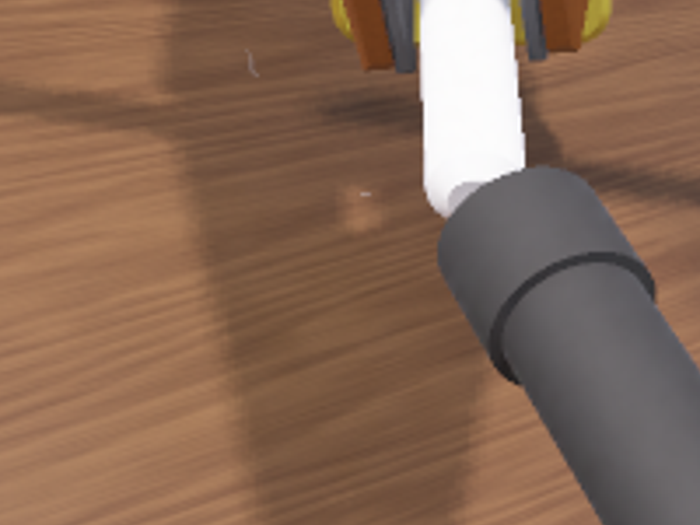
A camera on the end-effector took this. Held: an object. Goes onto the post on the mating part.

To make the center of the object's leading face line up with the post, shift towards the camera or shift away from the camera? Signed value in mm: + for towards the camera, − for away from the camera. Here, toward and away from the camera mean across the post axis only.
1

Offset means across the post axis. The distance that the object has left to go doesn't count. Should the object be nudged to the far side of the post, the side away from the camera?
No

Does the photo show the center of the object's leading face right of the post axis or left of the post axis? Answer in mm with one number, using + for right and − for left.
3

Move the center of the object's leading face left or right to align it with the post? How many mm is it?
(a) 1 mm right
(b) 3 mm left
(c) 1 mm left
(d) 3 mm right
b

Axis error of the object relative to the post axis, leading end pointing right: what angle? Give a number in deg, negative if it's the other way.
-18.7

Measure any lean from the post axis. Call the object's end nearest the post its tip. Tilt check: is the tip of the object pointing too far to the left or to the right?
left

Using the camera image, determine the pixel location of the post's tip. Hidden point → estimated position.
(478, 202)

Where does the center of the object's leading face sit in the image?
(519, 234)

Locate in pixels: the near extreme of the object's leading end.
(514, 168)

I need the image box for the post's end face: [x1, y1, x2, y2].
[447, 179, 508, 224]

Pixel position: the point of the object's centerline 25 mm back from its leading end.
(656, 451)

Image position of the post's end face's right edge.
(508, 200)

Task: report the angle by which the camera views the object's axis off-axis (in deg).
45.3 deg

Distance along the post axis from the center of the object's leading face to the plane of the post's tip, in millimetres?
3 mm

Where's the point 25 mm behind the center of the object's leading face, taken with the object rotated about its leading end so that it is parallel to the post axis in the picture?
(541, 482)

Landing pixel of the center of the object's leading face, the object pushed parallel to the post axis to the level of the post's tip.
(517, 210)
